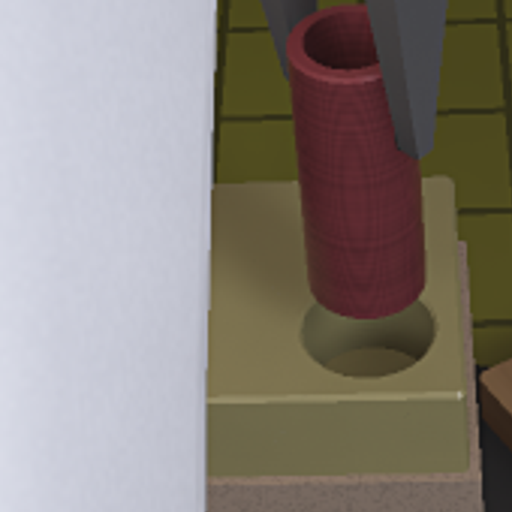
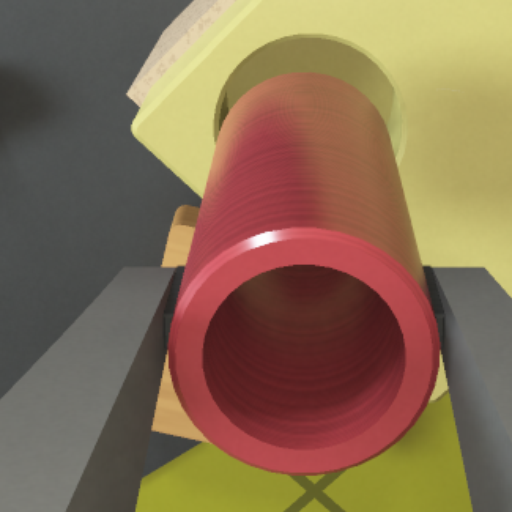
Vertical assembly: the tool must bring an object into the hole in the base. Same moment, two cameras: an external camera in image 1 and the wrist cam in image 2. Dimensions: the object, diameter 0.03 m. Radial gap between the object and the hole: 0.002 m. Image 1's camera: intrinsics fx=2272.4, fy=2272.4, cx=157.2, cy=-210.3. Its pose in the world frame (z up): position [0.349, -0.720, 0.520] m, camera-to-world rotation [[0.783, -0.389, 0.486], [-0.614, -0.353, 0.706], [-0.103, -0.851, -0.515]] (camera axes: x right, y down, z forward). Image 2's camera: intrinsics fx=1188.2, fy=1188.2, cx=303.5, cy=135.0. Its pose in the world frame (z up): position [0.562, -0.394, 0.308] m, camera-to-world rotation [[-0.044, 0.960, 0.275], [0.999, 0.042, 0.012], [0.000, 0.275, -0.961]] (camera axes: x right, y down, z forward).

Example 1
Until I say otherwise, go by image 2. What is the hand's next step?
It's lined up and straight, so push it straight in.
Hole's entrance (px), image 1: [367, 326]
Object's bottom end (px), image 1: [367, 276]
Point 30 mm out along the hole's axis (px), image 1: [360, 238]
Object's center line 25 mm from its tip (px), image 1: [361, 201]
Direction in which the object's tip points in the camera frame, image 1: [0.10, 0.85, 0.52]
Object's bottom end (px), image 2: [304, 157]
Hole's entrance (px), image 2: [310, 129]
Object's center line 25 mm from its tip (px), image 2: [304, 206]
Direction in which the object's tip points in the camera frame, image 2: [0.00, -0.28, 0.96]
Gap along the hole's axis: 18 mm
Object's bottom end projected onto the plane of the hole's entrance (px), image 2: [304, 129]
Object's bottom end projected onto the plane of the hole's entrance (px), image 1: [370, 328]
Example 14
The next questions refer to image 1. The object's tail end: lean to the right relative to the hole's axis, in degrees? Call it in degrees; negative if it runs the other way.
0
